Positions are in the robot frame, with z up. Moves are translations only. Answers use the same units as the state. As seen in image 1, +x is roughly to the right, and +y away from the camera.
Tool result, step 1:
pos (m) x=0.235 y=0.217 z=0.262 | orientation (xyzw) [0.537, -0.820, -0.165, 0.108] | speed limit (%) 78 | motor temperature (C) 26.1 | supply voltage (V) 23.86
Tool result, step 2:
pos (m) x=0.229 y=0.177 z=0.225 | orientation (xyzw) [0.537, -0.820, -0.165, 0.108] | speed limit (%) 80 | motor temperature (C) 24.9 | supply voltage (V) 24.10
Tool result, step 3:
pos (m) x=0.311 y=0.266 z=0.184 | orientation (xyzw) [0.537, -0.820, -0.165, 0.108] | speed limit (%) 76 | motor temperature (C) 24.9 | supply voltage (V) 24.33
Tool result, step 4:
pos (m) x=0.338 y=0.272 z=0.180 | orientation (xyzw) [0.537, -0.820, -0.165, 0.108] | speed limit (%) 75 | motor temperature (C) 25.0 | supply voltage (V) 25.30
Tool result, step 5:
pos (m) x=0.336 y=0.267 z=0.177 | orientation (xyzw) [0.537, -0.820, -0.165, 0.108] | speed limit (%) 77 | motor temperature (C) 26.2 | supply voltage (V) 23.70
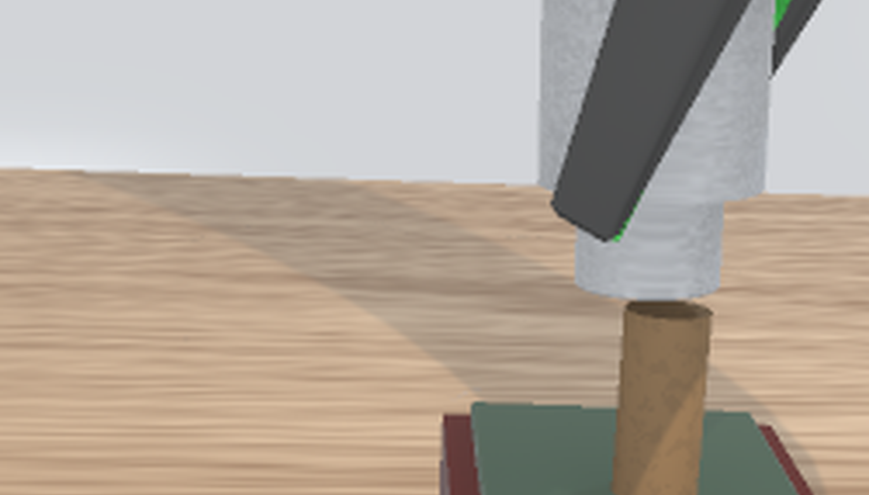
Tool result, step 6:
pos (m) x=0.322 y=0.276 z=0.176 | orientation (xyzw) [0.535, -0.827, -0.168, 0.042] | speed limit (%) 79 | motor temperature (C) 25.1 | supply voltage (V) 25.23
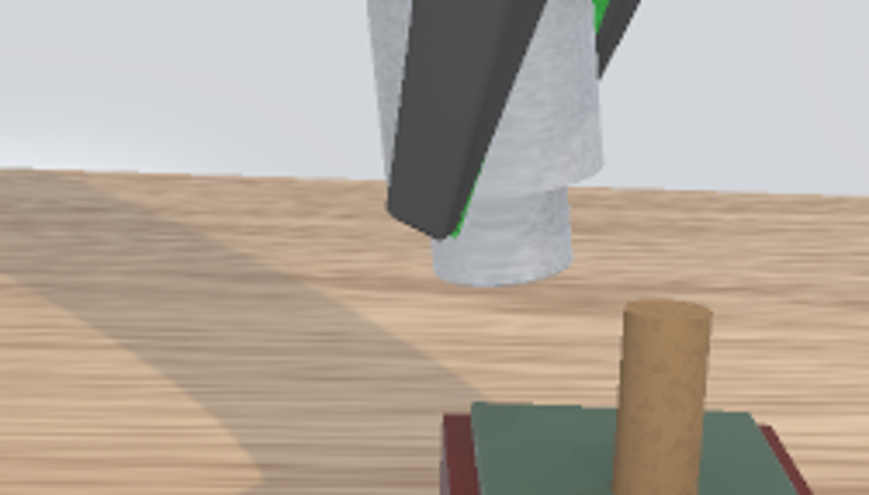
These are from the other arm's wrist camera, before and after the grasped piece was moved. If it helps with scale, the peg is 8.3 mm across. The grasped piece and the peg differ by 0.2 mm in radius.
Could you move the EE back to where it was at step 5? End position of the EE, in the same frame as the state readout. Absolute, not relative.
x=0.336 y=0.267 z=0.177
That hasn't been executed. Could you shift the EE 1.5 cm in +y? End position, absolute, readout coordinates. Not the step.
x=0.322 y=0.291 z=0.176
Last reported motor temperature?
25.1 C
